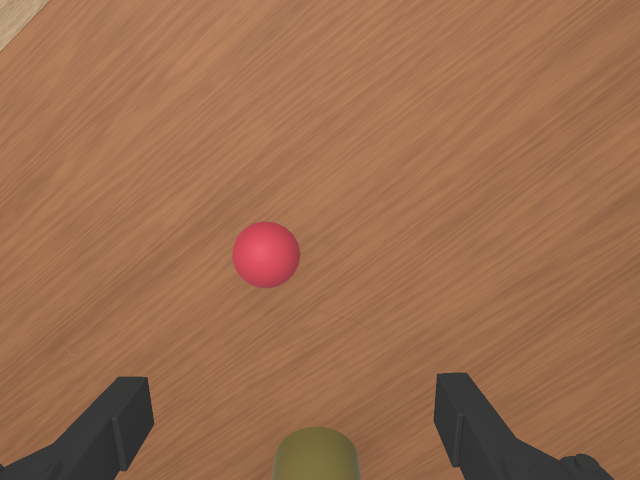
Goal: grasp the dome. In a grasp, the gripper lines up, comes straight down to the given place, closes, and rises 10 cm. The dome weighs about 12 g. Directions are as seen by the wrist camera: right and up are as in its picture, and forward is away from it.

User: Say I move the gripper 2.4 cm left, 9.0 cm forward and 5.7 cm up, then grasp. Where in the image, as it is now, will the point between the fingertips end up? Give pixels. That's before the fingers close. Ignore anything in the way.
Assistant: (264, 235)

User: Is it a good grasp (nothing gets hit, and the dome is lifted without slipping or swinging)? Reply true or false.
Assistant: false
